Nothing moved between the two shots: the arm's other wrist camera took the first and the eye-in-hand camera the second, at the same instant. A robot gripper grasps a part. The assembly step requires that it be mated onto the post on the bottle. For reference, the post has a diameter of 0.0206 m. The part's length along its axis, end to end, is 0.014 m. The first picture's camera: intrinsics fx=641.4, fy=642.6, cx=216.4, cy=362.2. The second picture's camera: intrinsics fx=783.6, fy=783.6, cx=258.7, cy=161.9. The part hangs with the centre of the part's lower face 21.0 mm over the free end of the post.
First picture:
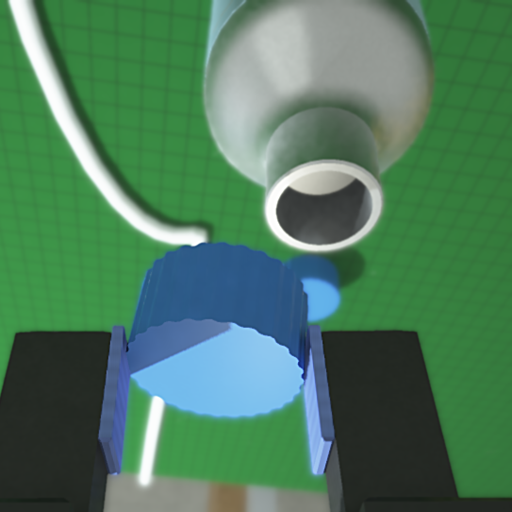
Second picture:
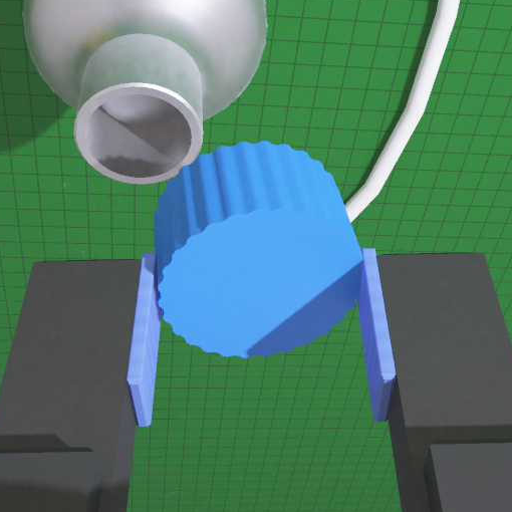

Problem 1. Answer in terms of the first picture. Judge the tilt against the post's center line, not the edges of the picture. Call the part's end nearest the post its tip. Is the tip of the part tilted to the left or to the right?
The tip is tilted to the right.
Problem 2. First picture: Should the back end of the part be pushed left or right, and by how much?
Right, 5°
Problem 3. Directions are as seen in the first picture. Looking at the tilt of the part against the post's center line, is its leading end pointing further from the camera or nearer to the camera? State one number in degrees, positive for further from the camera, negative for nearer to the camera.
-2
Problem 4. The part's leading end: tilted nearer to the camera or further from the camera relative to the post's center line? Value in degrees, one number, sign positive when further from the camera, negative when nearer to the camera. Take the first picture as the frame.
-2
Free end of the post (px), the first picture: (323, 210)
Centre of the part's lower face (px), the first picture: (224, 300)
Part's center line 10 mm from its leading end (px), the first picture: (216, 352)
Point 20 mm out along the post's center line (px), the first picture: (329, 296)
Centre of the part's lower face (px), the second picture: (248, 218)
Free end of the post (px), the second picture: (138, 137)
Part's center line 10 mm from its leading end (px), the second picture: (258, 268)
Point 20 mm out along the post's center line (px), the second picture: (132, 224)
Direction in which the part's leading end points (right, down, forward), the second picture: [-0.15, -0.59, 0.79]
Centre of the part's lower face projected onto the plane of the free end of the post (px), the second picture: (240, 127)
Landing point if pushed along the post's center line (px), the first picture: (230, 210)
